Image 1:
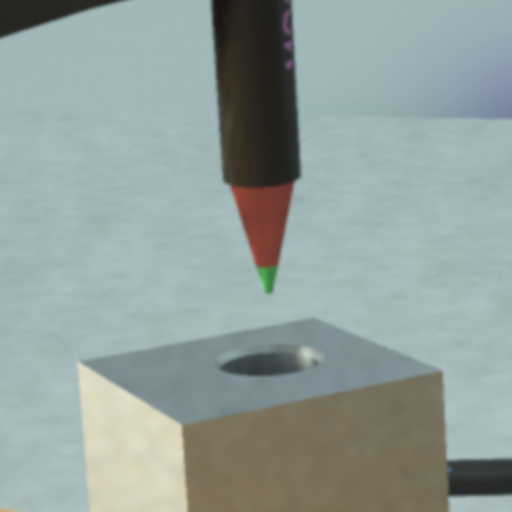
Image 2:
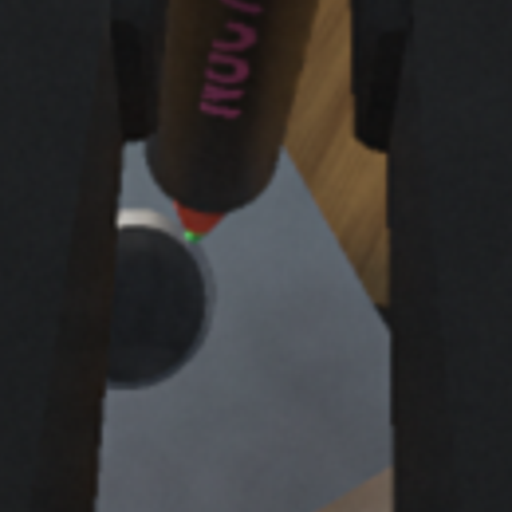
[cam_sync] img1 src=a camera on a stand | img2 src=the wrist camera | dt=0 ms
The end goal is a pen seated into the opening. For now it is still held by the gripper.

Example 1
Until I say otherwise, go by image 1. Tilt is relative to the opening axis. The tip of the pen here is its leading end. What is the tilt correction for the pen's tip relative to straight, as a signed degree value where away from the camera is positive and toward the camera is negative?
-5°
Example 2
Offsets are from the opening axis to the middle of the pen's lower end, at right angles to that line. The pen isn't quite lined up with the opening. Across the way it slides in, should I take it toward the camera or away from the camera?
away
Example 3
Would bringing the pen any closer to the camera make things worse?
Yes
